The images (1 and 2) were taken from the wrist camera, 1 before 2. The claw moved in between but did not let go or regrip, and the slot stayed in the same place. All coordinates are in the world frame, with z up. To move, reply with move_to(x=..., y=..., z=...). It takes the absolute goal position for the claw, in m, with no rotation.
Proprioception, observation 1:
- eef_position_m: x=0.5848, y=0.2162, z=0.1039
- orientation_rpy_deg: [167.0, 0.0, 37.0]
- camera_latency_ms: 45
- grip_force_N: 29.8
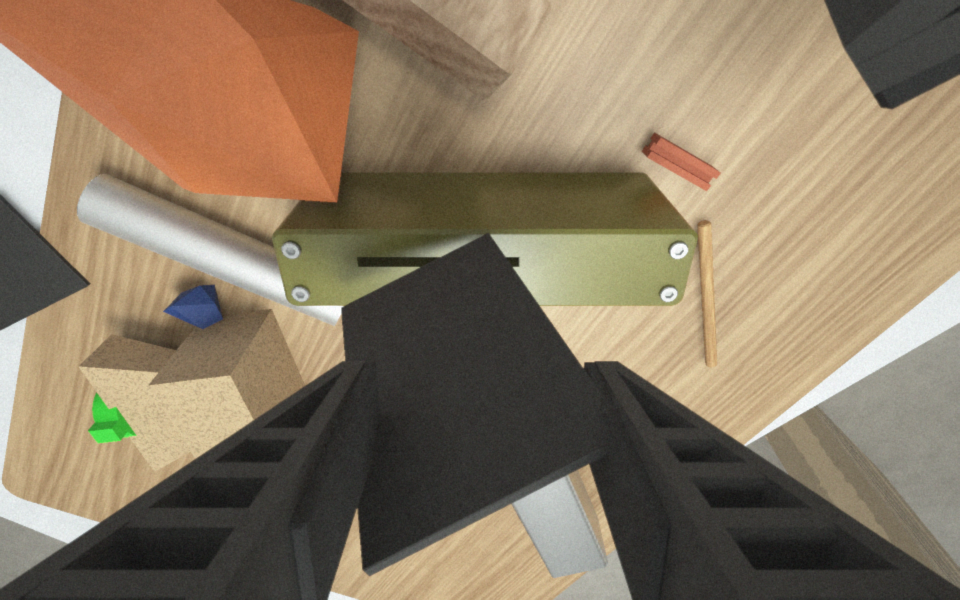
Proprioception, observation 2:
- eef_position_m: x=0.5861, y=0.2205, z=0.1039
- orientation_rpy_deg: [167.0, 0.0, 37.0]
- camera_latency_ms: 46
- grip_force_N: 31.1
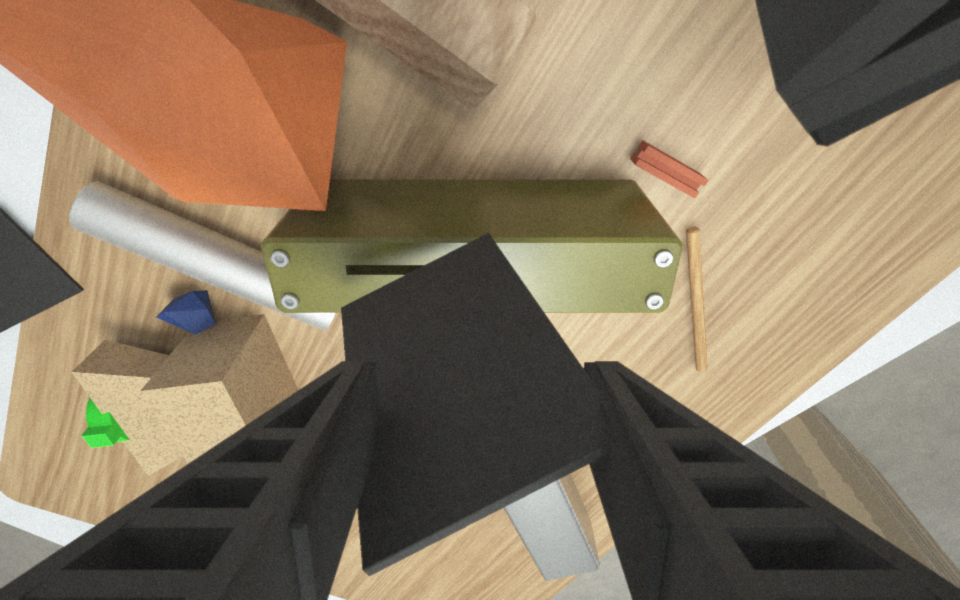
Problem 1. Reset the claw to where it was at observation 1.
move_to(x=0.5848, y=0.2162, z=0.1039)
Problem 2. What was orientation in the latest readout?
[167.0, 0.0, 37.0]
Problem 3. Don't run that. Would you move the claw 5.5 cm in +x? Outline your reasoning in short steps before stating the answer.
Now at x=0.5861, y=0.2205, z=0.1039
Move by x=0.0550, y=0.0000, z=0.0000
x: 0.5861 + 0.0550 = 0.6411
y: 0.2205 + 0.0000 = 0.2205
z: 0.1039 + 0.0000 = 0.1039
=> move_to(x=0.6411, y=0.2205, z=0.1039)
